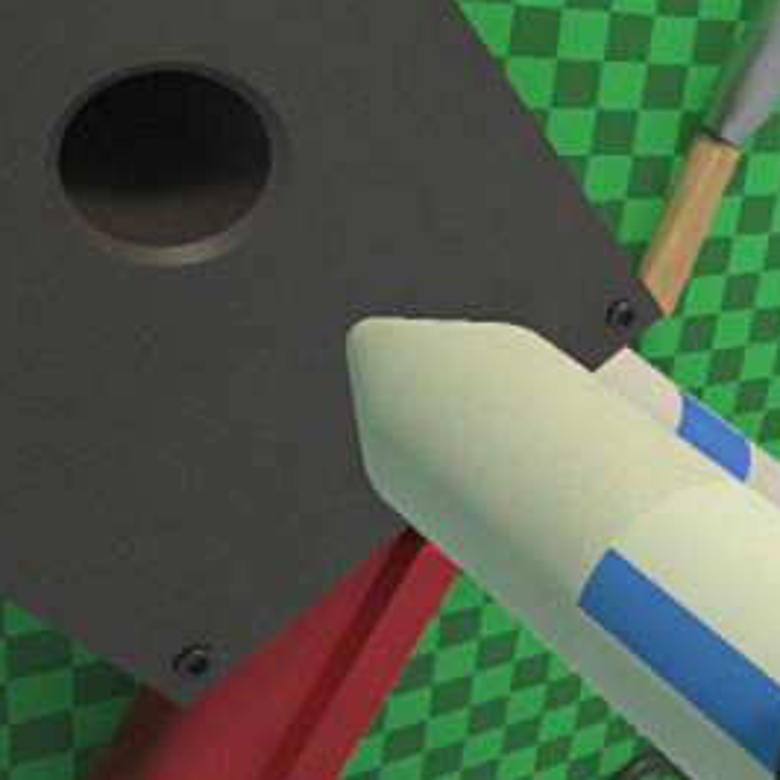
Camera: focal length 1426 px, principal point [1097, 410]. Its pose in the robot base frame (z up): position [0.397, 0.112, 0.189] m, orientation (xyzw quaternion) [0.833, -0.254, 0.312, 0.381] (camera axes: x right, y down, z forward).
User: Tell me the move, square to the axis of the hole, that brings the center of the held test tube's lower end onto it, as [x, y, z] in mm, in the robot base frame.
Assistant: [-1.7, 2.8, 0.0]
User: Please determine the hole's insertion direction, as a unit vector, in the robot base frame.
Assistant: [0.00, 0.00, -1.00]
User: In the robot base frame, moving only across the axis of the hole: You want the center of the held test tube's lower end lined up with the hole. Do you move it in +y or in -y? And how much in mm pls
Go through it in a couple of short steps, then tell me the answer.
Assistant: Move right ≈ -2.4 mm, along [0.96, -0.26, 0.00]
Move down in the image ≈ -2.3 mm, along [-0.26, -0.96, 0.00]
y: -2.4 × -0.26 + -2.3 × -0.96 = 2.8 mm
Answer: 2.8 mm +y
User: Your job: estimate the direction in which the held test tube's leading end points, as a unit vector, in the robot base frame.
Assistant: [-0.07, 0.02, -1.00]
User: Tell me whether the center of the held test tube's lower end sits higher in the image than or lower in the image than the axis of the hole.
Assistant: Lower
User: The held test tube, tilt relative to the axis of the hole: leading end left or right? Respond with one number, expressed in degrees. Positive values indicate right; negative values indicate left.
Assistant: -4
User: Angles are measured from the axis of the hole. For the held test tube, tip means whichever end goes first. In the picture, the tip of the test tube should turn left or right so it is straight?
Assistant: right
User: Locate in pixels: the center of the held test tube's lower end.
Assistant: [370, 340]
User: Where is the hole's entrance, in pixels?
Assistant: [175, 166]
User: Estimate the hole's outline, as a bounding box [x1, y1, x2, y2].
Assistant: [62, 75, 277, 252]
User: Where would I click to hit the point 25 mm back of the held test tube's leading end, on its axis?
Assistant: [517, 459]
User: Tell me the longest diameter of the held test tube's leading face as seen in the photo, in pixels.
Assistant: 54
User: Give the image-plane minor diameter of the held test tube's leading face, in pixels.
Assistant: 42
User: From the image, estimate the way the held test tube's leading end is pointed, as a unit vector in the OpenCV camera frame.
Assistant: [-0.76, -0.44, 0.48]
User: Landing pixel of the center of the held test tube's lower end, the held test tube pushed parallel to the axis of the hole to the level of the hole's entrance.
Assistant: [206, 175]
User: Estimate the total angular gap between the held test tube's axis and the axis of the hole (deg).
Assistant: 4
